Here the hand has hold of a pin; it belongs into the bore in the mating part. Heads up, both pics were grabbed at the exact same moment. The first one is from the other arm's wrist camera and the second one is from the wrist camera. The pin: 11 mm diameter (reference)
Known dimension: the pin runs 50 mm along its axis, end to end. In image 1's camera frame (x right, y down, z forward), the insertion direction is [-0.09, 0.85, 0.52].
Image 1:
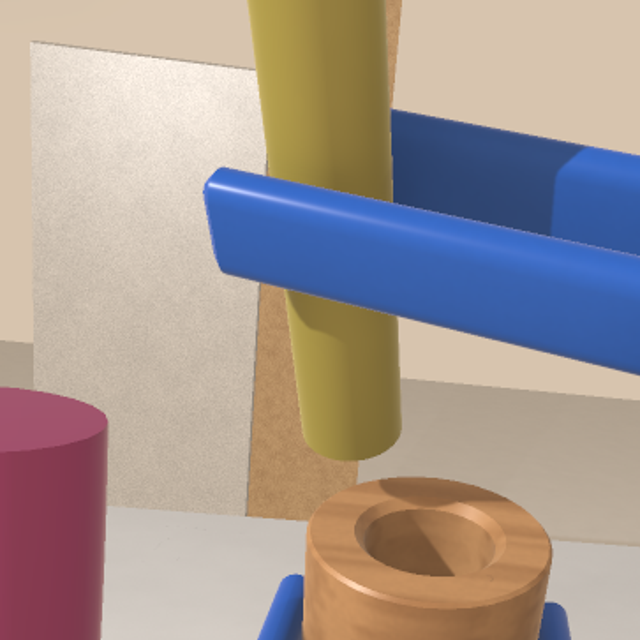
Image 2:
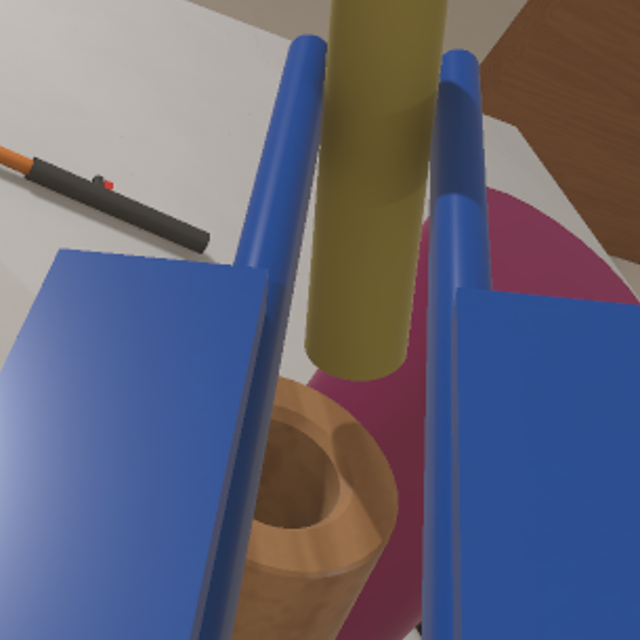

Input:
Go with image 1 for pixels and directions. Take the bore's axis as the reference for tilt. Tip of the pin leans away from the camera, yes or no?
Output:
Yes
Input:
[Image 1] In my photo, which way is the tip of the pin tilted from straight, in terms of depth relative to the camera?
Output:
Away from the camera
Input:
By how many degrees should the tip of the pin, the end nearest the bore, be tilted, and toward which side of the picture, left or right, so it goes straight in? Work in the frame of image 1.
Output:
6° to the left
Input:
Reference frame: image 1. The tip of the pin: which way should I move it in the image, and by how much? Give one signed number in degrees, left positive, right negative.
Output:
6°
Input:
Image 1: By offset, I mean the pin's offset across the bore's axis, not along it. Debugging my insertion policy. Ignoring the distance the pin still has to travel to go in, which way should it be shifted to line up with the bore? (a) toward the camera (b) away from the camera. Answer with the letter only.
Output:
a
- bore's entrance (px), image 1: (430, 534)
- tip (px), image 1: (352, 427)
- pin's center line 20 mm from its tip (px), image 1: (339, 271)
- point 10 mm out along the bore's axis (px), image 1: (439, 451)
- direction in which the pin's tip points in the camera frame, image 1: [0.01, 0.68, 0.74]
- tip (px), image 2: (355, 346)
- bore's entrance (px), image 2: (277, 463)
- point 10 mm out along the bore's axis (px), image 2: (312, 389)
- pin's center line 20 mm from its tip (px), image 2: (371, 187)
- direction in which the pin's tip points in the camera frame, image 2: [-0.09, 0.90, 0.42]
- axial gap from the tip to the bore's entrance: 7.5 mm
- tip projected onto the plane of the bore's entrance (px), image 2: (330, 398)
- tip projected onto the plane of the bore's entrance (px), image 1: (348, 486)
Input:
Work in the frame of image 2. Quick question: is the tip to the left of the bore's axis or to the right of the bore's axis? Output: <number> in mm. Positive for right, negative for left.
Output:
2.1
